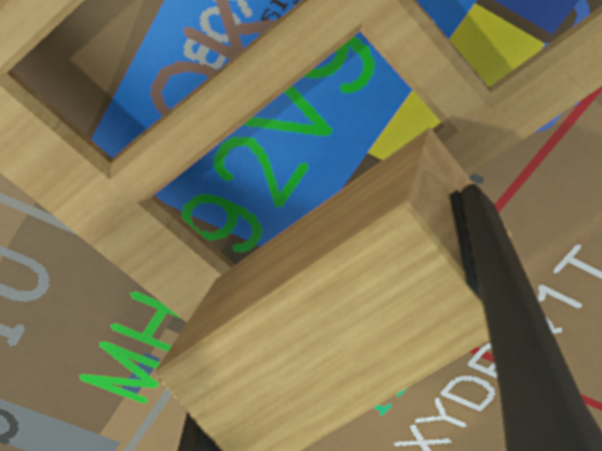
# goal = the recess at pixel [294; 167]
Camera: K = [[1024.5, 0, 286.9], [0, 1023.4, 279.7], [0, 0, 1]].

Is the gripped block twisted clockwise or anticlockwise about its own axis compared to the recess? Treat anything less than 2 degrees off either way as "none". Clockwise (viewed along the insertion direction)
none
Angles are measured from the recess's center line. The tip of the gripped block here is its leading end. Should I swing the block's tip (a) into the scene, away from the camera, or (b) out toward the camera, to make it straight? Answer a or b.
b
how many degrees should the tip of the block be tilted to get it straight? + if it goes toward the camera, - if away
+14.7°
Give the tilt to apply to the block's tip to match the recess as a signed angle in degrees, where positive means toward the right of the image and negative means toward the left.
-11.8°
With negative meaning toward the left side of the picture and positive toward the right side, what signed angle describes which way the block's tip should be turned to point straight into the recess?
-11.8°
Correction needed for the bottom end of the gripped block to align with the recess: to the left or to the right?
left
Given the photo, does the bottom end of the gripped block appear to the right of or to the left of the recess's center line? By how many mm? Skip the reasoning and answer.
right, 10.1 mm
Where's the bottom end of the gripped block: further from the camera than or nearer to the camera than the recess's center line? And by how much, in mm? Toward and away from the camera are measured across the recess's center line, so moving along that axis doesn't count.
further, 12.6 mm
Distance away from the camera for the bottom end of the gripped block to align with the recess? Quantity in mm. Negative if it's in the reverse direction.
-12.6
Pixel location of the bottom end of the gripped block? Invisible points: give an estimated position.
[357, 255]
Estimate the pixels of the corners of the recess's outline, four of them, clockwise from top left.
[149, 203], [361, 35], [446, 131], [238, 279]
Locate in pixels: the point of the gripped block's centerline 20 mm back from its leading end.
[340, 302]
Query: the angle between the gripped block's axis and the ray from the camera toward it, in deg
24.4 degrees
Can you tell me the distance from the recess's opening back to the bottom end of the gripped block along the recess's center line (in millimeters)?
11.9 mm
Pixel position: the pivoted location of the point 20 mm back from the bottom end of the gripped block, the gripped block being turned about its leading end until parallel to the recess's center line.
[366, 327]
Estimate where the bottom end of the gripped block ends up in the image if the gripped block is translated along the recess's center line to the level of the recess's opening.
[353, 218]
